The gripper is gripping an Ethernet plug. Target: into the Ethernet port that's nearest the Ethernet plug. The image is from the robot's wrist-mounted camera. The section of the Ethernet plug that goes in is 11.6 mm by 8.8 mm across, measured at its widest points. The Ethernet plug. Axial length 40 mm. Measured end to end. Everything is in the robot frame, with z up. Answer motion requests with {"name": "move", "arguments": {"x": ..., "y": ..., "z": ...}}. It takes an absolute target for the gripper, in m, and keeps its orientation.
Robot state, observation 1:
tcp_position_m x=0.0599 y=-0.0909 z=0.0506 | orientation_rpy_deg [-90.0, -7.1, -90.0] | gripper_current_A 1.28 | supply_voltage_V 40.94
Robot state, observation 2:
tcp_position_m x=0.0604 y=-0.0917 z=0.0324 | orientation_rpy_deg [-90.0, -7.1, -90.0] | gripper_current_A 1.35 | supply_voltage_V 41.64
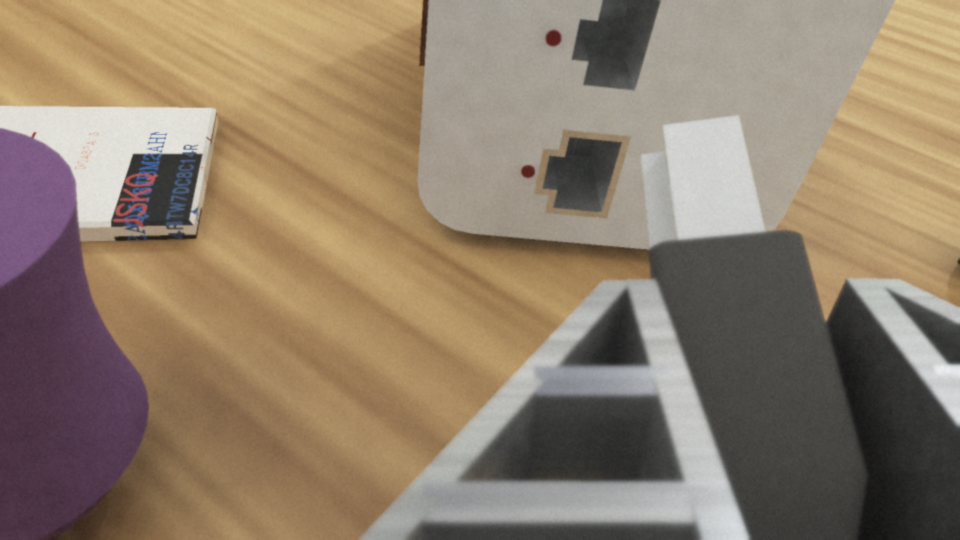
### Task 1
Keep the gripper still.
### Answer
{"name": "move", "arguments": {"x": 0.0604, "y": -0.0917, "z": 0.0324}}
